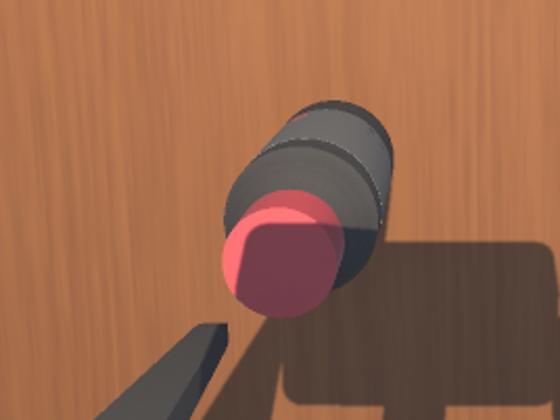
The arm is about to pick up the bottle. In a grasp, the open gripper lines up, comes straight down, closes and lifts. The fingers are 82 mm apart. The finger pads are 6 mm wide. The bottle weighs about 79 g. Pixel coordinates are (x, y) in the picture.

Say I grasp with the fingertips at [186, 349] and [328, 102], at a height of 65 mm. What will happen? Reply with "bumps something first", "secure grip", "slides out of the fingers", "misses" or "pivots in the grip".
slides out of the fingers
